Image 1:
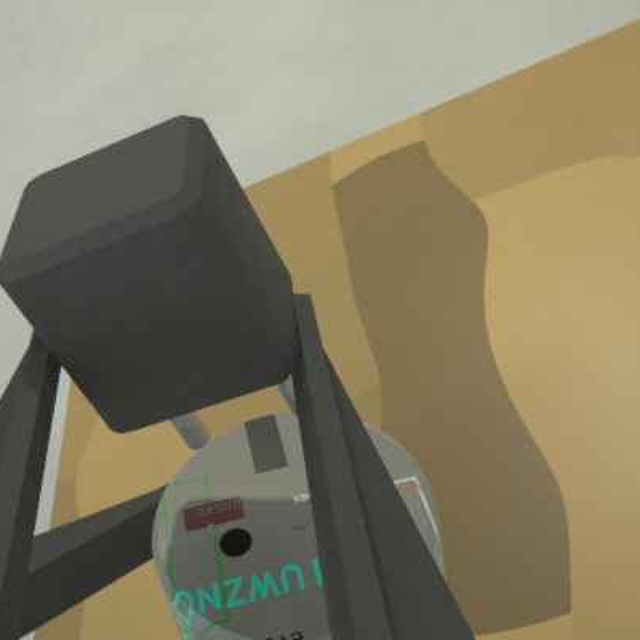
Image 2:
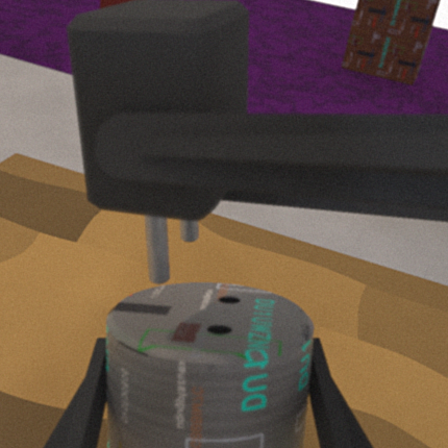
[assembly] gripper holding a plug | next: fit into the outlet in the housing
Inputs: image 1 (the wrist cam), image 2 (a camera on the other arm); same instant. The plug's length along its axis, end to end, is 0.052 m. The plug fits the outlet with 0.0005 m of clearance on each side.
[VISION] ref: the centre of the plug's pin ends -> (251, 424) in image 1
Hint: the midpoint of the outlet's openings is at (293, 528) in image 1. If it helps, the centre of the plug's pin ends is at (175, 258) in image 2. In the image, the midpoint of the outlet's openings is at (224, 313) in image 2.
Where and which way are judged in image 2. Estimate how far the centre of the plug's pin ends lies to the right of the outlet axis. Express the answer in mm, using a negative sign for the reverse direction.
-11
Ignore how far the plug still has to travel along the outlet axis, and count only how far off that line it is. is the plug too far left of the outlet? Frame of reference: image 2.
yes
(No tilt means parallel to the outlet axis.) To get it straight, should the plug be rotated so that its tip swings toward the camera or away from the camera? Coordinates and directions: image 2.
Toward the camera
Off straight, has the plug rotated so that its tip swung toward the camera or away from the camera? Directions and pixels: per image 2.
Away from the camera
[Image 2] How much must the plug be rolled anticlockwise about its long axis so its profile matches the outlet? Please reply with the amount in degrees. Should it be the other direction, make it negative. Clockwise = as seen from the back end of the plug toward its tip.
9
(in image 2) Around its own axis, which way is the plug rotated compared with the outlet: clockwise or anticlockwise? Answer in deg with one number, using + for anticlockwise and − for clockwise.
-9
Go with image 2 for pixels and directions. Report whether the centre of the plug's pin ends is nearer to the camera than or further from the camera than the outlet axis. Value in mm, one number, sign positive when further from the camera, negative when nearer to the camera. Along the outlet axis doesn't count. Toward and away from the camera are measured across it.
-1
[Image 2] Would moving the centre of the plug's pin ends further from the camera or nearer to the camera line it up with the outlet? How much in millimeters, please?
further, 1 mm
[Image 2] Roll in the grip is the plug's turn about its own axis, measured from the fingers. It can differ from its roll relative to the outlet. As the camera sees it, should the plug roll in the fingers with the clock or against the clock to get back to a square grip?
against the clock
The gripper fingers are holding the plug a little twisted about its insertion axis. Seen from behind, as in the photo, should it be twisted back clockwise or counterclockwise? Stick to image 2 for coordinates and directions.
Counterclockwise
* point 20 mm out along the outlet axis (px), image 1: (271, 441)
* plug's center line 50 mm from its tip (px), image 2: (164, 18)
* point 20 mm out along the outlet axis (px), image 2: (228, 228)
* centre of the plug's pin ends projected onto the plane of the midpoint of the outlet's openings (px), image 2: (174, 313)
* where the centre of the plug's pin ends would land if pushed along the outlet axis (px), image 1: (265, 478)
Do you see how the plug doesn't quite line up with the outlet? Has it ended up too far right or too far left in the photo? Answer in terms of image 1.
It's ended up too far left.
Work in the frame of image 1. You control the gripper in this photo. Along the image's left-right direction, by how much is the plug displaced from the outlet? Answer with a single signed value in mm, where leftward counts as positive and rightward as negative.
+2 mm
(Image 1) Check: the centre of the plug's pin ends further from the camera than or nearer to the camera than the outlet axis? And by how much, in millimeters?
further, 11 mm
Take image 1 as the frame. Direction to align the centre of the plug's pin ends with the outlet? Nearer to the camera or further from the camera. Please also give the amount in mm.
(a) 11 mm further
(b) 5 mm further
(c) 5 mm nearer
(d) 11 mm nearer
d
